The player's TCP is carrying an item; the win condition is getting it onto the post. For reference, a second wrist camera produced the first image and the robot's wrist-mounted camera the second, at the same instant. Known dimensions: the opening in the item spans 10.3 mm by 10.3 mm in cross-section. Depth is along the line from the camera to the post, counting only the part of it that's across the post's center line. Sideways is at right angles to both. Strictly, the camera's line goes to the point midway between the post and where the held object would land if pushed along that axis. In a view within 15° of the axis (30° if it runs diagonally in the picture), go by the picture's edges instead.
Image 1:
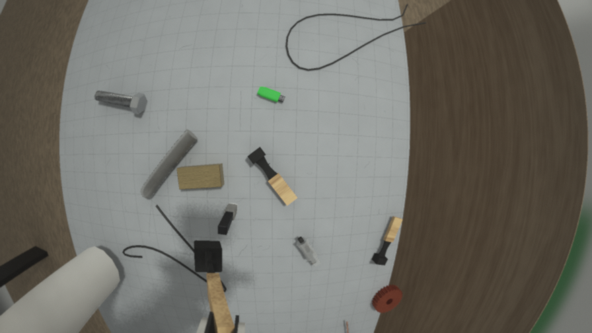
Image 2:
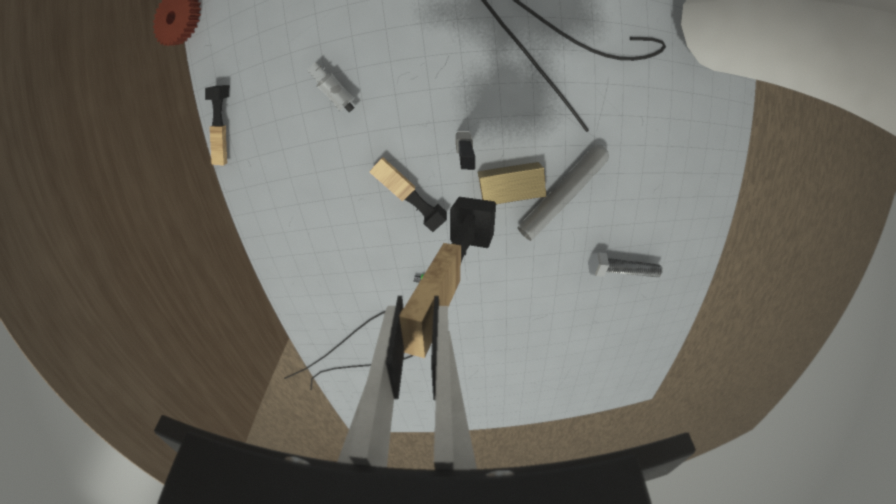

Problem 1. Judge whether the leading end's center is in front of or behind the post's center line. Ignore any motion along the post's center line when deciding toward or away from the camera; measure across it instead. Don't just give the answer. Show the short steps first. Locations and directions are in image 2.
Image 2: leading end at (476, 216), post at (468, 163)
Image 1: leading end at (207, 252), post at (222, 230)
Let g be the gap along the axis, d the offset away from image 2's camera, and s the offset to the right in image 2
s ≈ -1.2 mm
In image 2 it looks 25.7 mm out along the axis: 0.29 g + 0.96 d + 0.01 s = 25.7
In image 1 it looks 19.1 mm out along the axis: 0.43 g - 0.77 d + 0.48 s = 19.1
Solving: g = 60.8 mm, d = 8.4 mm
Answer: Behind
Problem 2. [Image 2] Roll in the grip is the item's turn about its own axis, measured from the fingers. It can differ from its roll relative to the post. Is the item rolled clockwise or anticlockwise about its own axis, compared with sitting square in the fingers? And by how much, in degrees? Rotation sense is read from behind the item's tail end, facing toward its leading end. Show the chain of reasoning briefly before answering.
Across its leading end, its midline runs from (457, 213) to (495, 219)
Square in the fingers, that would run from (457, 213) to (495, 219)
So it's rolled about 0°
Answer: 0°
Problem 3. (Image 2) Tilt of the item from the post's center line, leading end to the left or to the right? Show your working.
Leading end at (476, 216)
50 mm back along its center line: (443, 278)
If it were straight, that would be at (486, 278)
The difference has a component of 42.7 px to the left
At about 2.84 px/mm, that's 42.7 / 2.84 = 15.0 mm
Its tail end leans asin(15.0 / 50) = 17° that way, so its leading end points to the right
Answer: Right
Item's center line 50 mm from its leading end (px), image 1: (215, 296)
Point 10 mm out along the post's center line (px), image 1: (220, 234)
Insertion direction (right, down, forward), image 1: [-0.15, -0.10, 0.98]
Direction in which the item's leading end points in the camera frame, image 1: [-0.44, -0.10, 0.89]
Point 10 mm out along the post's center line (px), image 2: (469, 167)
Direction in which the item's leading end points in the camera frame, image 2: [0.30, -0.53, 0.79]
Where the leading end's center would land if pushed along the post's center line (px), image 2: (468, 175)
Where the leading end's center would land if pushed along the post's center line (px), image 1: (221, 222)
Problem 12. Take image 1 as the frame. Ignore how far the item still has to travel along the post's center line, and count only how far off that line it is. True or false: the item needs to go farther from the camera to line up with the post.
True
